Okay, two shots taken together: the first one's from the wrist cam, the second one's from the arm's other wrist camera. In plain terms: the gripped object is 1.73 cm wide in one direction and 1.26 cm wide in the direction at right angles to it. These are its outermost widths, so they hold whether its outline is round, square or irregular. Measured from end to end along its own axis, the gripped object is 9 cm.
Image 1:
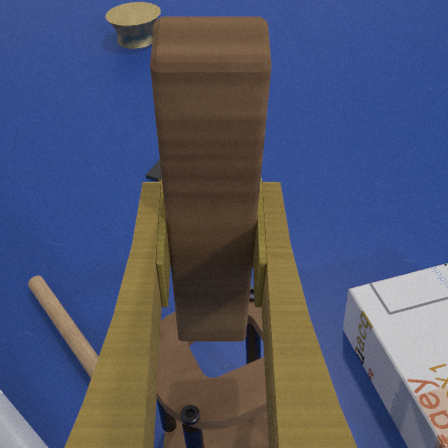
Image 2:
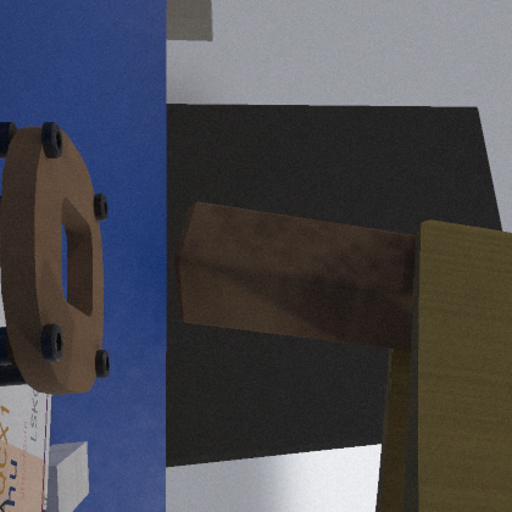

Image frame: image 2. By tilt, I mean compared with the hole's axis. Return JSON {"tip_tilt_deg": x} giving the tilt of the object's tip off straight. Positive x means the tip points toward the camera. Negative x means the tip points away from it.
{"tip_tilt_deg": -5}
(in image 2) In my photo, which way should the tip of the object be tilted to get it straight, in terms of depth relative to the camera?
Toward the camera
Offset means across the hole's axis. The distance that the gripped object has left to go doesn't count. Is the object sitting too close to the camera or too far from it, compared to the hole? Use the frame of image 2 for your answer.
Too close
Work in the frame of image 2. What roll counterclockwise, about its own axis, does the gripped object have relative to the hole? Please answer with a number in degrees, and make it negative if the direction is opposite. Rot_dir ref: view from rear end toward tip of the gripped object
-25
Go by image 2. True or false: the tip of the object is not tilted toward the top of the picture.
False
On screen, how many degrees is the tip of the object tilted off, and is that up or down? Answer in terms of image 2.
11°, up
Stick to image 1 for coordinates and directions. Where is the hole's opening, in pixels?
(229,344)
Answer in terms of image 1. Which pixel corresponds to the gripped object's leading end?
(211,320)
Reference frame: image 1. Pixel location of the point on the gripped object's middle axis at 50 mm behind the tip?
(211,204)
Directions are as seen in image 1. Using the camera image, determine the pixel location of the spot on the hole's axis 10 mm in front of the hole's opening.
(227,322)
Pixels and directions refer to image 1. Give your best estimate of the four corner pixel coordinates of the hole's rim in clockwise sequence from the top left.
(183,337), (248,311), (275,351), (207,381)
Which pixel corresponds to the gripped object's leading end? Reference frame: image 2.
(184,262)
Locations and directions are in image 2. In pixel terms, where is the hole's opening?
(78,260)
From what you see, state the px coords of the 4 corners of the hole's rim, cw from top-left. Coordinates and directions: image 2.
(61,191), (92,228), (93,319), (61,298)
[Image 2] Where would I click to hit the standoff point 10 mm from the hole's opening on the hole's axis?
(145,257)
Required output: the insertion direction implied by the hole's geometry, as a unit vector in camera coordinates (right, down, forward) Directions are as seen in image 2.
[-0.96, 0.05, -0.26]
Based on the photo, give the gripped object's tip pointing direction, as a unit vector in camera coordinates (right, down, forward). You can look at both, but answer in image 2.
[-0.97, -0.14, -0.18]
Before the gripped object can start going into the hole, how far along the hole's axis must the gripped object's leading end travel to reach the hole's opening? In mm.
16.5 mm
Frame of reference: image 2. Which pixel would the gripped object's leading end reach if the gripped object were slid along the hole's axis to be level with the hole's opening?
(70,267)
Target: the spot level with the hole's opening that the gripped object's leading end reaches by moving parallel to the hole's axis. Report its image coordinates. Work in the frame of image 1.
(215,357)
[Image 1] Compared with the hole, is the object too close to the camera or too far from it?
Too close
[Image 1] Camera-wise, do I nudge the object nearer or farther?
farther
